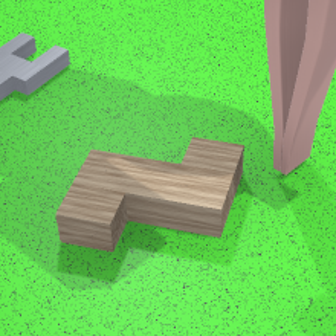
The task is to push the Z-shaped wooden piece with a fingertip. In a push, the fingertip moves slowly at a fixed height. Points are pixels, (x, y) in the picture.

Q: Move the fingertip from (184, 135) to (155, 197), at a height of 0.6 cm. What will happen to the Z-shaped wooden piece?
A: It slides along with almost no turn.

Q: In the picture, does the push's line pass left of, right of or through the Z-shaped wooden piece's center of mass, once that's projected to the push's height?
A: Through it

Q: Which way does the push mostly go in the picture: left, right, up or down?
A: down
